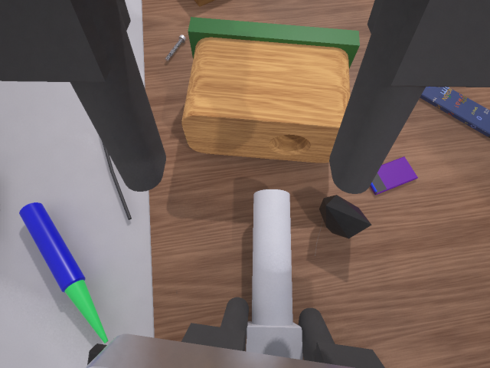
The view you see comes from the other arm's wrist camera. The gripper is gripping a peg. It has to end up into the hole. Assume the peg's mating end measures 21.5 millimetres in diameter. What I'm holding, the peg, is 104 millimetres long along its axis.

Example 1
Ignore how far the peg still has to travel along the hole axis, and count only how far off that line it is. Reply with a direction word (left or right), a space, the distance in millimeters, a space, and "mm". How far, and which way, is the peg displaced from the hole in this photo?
left 9.5 mm
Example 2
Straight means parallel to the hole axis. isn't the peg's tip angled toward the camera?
yes
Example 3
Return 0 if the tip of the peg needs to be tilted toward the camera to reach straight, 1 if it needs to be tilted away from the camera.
1
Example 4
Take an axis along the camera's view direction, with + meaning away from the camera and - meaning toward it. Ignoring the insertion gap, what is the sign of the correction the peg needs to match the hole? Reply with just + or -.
-
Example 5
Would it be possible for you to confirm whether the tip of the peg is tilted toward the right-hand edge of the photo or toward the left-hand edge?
It is tilted toward the left-hand edge.
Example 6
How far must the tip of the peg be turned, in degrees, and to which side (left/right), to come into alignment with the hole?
3.2 degrees, right
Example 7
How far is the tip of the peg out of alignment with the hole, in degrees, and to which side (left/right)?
3.2 degrees, left
